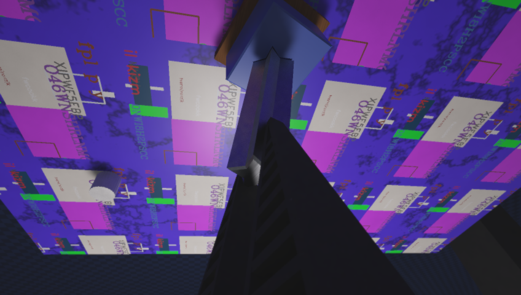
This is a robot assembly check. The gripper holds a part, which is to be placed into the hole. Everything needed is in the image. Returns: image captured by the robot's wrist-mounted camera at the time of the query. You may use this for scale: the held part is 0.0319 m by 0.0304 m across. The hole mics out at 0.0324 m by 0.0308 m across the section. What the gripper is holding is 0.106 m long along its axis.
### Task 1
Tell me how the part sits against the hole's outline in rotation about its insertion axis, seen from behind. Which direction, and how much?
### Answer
Counterclockwise, 5 degrees

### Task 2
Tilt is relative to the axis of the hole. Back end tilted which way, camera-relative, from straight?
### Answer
Away from the camera.

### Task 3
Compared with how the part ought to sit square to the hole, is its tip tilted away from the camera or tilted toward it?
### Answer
Toward it

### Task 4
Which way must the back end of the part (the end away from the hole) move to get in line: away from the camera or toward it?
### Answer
Toward it

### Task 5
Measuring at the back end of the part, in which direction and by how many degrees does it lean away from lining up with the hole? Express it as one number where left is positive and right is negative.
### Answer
+13°

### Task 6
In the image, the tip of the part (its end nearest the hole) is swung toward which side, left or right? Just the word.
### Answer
right

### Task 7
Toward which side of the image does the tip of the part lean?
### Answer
Right

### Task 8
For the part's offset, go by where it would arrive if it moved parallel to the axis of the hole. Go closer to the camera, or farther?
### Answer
Farther.
